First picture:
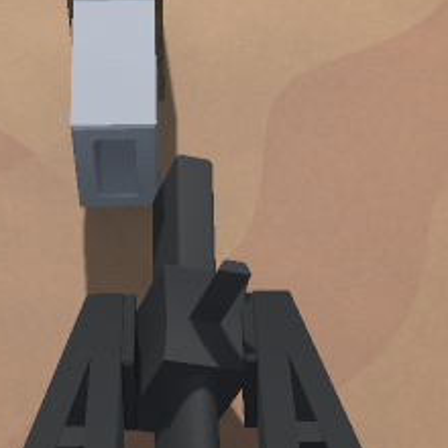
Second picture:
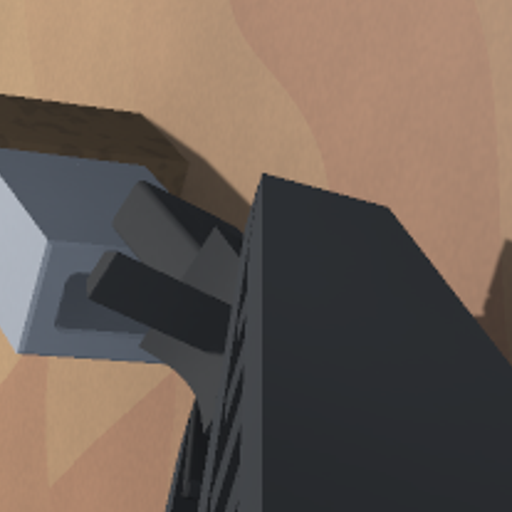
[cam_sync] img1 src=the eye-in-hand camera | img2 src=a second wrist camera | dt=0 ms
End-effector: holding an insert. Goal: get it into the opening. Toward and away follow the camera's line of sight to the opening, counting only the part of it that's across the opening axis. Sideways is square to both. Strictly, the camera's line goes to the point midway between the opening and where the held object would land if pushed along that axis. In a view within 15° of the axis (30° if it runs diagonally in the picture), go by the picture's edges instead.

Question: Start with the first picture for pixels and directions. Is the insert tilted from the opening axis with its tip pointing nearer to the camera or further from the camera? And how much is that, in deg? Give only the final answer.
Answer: 0 degrees
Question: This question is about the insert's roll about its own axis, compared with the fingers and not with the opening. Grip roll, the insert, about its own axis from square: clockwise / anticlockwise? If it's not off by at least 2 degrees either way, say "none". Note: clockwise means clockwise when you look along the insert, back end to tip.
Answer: clockwise
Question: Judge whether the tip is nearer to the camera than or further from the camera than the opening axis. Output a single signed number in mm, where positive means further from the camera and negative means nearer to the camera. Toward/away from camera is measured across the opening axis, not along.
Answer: +1.7
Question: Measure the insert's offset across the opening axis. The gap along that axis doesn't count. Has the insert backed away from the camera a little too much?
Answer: Yes
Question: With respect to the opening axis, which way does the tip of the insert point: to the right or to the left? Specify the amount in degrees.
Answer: 0 degrees
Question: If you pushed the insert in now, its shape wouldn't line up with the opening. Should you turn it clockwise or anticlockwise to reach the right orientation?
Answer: Turn it anticlockwise.
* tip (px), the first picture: [181, 181]
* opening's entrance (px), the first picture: [116, 169]
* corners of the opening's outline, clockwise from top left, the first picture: [93, 141], [135, 140], [138, 195], [99, 196]
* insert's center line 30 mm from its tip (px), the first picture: [185, 380]
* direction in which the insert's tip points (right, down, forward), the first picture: [-0.03, -0.84, 0.54]
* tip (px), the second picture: [174, 225]
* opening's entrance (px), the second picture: [126, 307]
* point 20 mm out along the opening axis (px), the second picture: [211, 418]
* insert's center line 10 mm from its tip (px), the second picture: [217, 274]
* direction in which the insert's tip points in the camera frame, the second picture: [-0.41, -0.33, 0.85]
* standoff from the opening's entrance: 0.9 mm
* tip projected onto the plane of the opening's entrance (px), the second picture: [170, 221]
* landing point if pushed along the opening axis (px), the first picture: [181, 176]
